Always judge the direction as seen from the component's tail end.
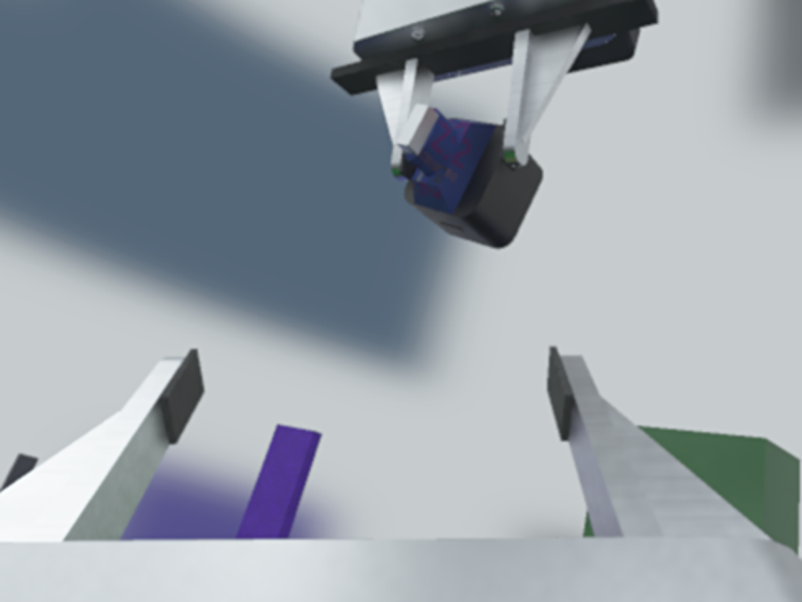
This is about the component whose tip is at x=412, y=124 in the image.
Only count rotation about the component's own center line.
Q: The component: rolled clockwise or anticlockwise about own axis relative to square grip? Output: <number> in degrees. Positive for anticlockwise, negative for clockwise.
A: 19.1

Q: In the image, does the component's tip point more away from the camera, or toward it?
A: Toward
